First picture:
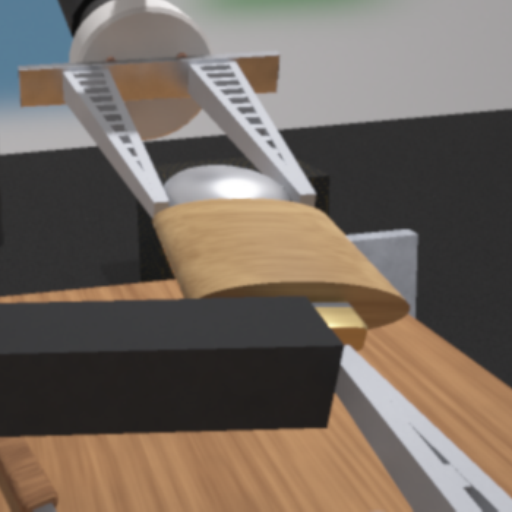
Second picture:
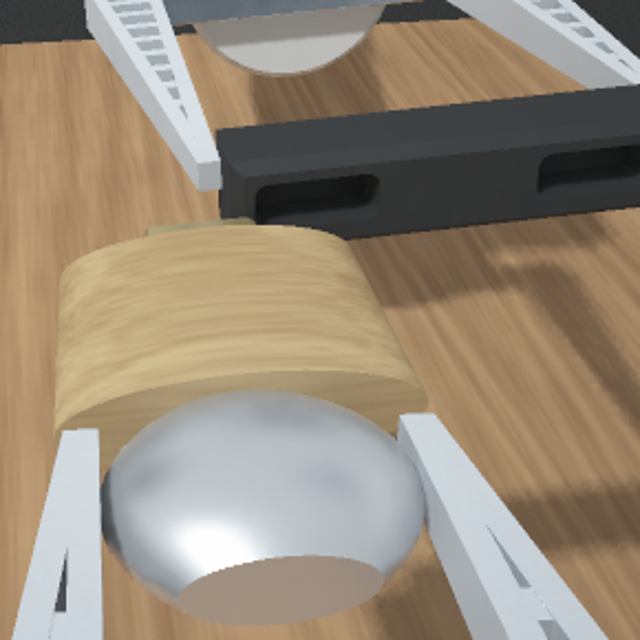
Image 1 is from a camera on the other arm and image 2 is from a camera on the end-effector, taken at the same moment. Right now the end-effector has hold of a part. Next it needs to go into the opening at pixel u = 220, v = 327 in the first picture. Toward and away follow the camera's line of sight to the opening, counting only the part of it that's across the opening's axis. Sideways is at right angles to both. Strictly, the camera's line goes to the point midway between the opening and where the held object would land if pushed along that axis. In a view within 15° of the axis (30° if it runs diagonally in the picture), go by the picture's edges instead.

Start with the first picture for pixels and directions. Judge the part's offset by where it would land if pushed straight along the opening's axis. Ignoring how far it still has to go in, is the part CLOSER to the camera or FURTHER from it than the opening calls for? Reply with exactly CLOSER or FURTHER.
FURTHER
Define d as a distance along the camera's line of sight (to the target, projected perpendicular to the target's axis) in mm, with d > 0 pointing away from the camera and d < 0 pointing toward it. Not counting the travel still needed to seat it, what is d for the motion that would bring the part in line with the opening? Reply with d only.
-15.5
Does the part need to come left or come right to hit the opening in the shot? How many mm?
Left, 16.1 mm
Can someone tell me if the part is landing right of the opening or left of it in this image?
It's landing right of it.
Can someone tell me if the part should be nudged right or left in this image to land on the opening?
It should be nudged left.
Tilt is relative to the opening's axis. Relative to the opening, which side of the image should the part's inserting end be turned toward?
Right
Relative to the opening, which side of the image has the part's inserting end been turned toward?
Left
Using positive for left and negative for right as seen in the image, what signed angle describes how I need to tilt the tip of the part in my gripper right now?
-2.4°
